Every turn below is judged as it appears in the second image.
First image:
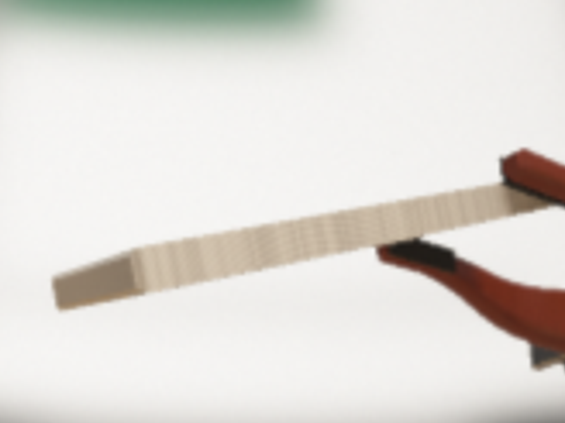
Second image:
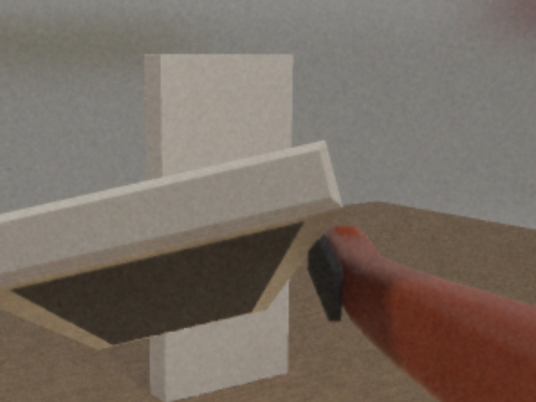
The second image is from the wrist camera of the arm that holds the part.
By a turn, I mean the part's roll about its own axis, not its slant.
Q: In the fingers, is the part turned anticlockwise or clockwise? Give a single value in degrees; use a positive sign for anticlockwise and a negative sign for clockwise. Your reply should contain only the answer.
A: 13.0
